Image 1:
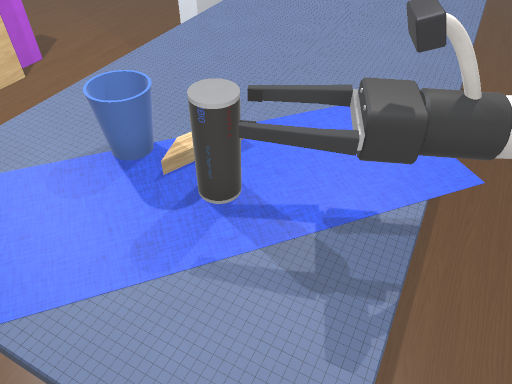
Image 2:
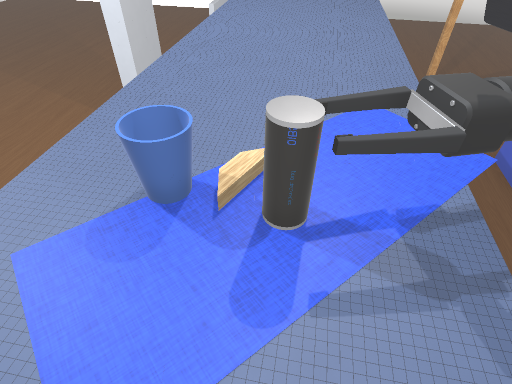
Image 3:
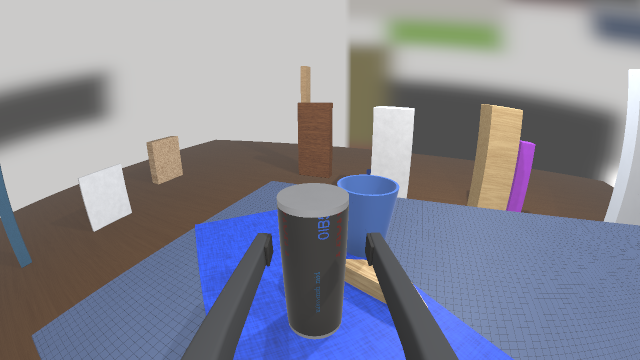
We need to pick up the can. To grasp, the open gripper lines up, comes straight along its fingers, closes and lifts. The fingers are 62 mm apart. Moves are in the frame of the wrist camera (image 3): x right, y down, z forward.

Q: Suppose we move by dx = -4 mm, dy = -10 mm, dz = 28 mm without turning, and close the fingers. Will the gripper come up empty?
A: No

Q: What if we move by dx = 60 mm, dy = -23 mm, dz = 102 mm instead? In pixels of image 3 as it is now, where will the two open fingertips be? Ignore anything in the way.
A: (346, 197) and (403, 197)

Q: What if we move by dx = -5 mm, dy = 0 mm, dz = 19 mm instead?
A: (270, 236) and (354, 236)

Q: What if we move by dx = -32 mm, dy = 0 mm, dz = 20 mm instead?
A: (236, 234) and (318, 236)

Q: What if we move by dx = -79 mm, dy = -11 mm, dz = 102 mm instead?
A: (220, 208) and (274, 209)

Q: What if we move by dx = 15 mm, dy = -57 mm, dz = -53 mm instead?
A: (282, 146) and (417, 148)

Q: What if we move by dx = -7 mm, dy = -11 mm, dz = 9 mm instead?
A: (264, 223) and (353, 223)

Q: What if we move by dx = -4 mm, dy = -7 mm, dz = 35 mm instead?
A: (275, 223) and (353, 223)

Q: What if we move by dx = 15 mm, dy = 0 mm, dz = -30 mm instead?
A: (290, 256) and (400, 253)
